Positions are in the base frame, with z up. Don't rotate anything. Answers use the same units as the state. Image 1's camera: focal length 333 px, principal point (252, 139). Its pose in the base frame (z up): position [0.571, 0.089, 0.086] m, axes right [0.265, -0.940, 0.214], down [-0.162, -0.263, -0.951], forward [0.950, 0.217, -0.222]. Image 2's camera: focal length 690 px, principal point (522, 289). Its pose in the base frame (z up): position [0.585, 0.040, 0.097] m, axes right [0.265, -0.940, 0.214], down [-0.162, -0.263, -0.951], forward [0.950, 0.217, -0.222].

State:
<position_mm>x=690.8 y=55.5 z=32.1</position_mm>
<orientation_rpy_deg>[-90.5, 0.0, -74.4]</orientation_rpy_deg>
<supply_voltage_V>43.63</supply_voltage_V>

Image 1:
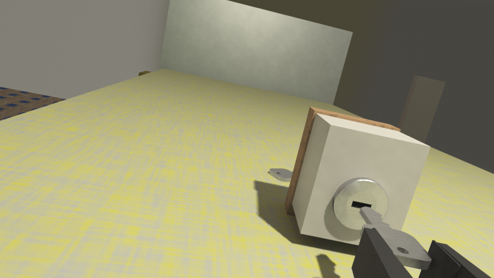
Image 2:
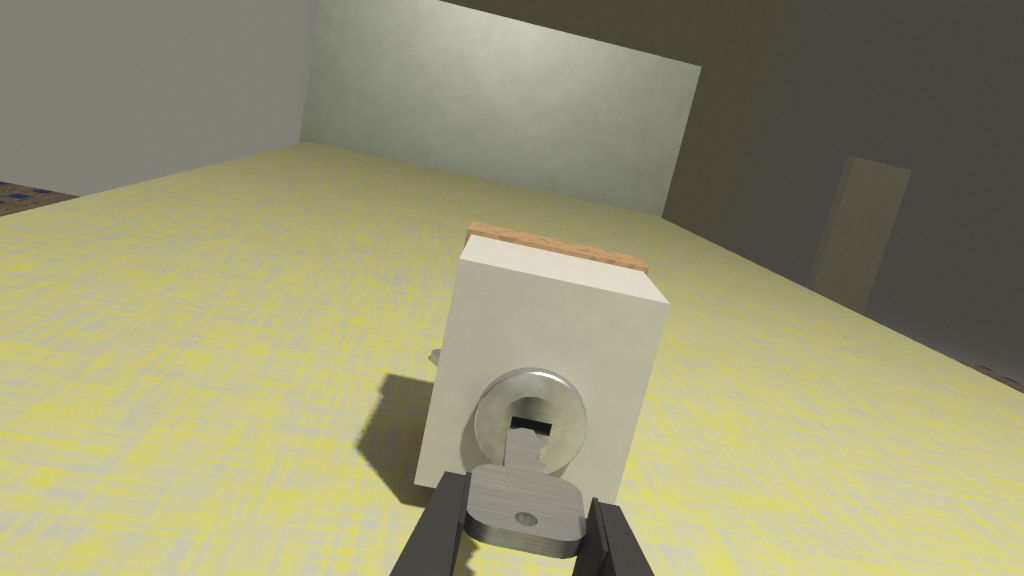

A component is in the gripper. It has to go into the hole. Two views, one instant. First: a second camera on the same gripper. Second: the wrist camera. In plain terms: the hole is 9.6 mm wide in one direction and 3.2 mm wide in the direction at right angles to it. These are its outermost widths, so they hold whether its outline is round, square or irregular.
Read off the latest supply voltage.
43.63 V
